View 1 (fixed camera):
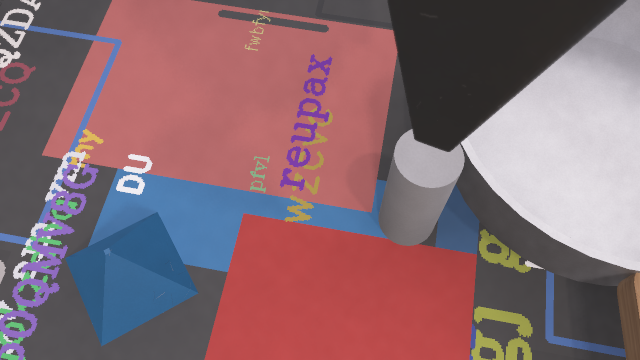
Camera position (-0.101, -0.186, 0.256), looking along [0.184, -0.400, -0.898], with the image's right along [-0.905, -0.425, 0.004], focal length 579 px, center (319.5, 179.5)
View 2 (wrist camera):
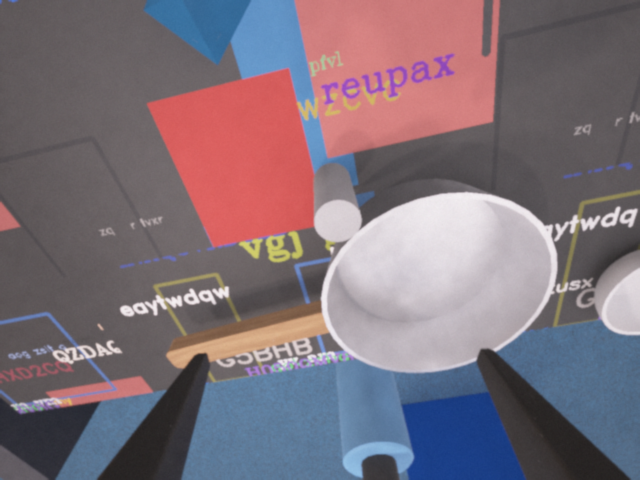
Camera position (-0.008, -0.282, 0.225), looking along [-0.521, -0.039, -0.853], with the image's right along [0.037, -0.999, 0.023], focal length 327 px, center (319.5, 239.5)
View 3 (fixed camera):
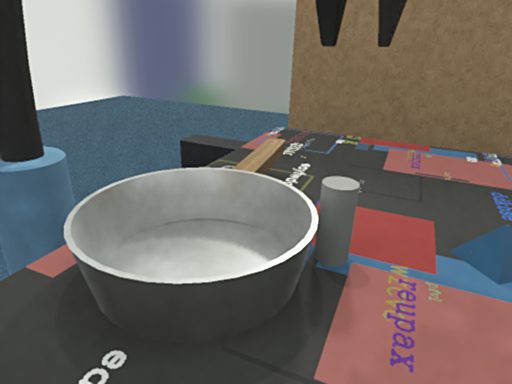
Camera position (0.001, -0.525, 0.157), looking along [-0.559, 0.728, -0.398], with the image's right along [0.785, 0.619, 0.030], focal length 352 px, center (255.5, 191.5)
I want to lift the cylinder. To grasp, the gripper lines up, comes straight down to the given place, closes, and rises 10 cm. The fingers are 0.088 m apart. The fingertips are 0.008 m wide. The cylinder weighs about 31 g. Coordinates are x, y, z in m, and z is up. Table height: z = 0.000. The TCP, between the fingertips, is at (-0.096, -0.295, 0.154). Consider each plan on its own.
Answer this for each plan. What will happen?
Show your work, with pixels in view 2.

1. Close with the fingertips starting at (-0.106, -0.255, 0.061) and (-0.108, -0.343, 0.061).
Open fingertips: (261, 235) and (410, 240)
Their height above the table: 0.061 m
Way in: clear.
The fingers overlap it by 0.002 m from their tips.
They meet a corner or a slope.
That's too steep for friction to hold.
Answer: It slips out as the fingers close.

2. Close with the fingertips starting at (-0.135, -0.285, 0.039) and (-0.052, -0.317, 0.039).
Open fingertips: (311, 255) and (371, 135)
Their height above the table: 0.039 m
Way in: clear.
The fingers overlap it by 0.024 m from their tips.
Width at the pads: 0.026 m
Once gripped, the pads press on it head-on.
Weight: about 31 g
Center of mass: (334, 198), 0.001 m horizontally from the middle of where it's gripped
The pads can hold that.
Answer: It's held firmly, and lifts cleanly.

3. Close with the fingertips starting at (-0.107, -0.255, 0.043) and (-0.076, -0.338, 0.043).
Open fingertips: (265, 221) and (402, 177)
Their height above the table: 0.043 m
Way in: clear.
The fingers overlap it by 0.020 m from their tips.
Width at the pads: 0.026 m
Once gripped, the pads press on it head-on.
Weight: about 31 g
Center of mass: (334, 198), 0.004 m horizontally from the middle of where it's gripped
The pads can hold that.
Answer: It's held firmly, and lifts cleanly.
